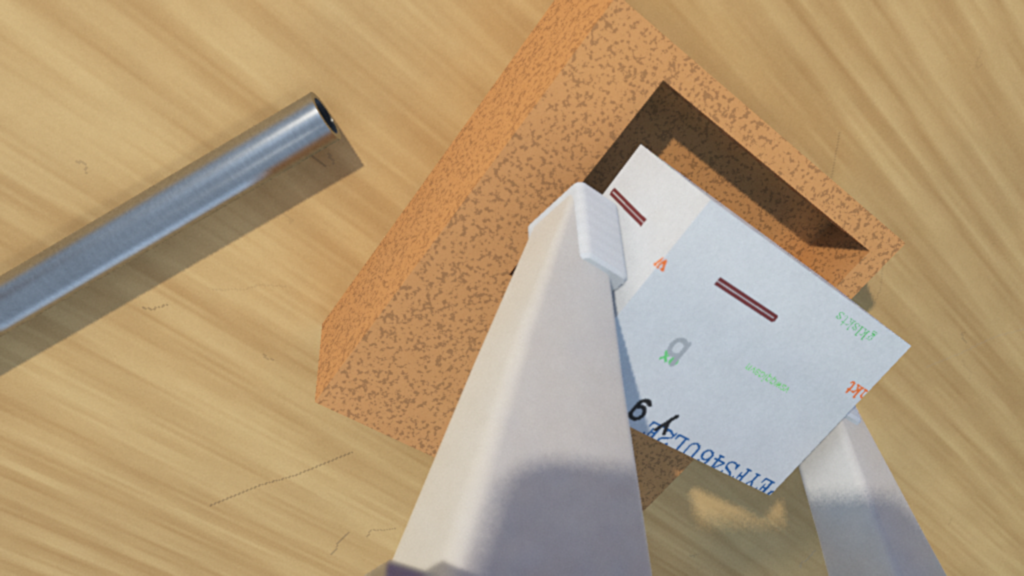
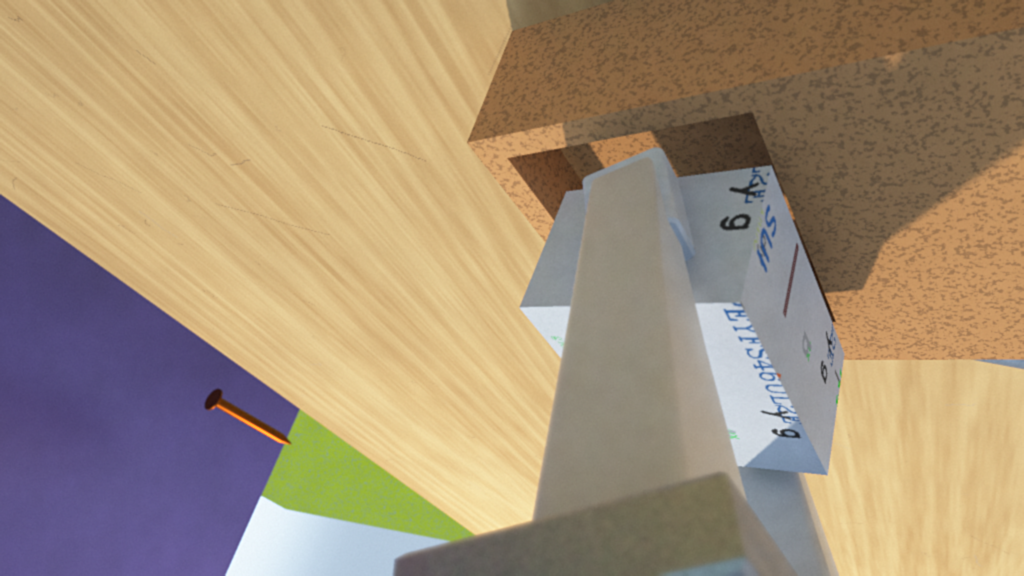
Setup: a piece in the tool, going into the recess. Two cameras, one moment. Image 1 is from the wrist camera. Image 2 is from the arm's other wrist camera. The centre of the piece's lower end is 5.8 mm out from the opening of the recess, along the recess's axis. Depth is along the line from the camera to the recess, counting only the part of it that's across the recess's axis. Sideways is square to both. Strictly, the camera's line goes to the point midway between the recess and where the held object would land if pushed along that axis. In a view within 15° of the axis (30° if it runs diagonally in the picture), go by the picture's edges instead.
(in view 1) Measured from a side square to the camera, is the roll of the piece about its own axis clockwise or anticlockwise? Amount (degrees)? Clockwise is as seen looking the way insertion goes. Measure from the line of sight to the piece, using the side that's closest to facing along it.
12 degrees anticlockwise

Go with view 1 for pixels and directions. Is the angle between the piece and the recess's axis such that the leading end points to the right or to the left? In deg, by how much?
3 degrees left

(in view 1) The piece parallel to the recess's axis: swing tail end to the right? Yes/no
No

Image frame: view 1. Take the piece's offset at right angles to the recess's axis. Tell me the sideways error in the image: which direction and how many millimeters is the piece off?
Left, 6 mm

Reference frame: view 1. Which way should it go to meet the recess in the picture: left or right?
Right

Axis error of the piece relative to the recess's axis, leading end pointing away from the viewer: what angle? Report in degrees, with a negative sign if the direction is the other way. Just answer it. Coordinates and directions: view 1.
-3

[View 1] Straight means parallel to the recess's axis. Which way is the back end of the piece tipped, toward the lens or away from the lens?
Away from the lens
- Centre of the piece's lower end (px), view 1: (677, 293)
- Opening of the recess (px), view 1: (696, 262)
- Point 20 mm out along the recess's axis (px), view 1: (741, 314)
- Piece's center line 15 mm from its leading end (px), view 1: (714, 334)
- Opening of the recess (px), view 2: (680, 244)
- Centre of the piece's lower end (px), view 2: (710, 276)
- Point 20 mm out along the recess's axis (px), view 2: (661, 336)
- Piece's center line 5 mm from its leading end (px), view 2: (705, 298)
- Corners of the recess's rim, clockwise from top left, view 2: (507, 158), (752, 112), (836, 322), (634, 328)
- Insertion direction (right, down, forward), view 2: [0.27, -0.83, 0.48]
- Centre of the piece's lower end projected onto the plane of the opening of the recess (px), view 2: (715, 250)
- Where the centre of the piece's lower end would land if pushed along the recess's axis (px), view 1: (666, 278)
